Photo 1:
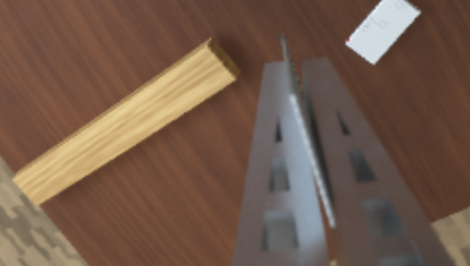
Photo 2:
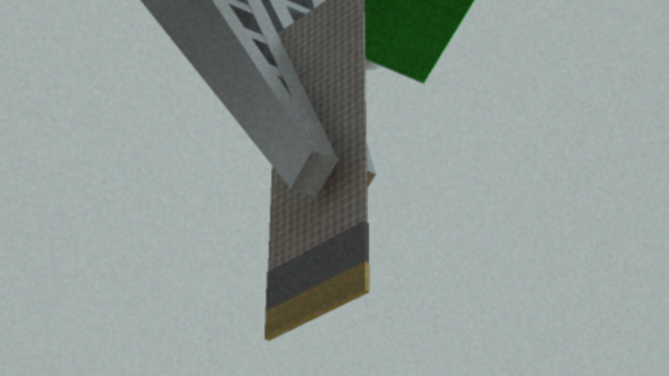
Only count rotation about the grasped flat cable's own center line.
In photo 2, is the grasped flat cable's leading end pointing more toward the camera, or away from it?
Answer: toward
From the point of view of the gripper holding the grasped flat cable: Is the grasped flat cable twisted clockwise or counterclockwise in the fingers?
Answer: counterclockwise
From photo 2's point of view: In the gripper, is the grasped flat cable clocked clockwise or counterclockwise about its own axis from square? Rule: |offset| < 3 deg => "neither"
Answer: clockwise
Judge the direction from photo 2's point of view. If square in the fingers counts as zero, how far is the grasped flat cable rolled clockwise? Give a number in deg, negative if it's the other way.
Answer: 13
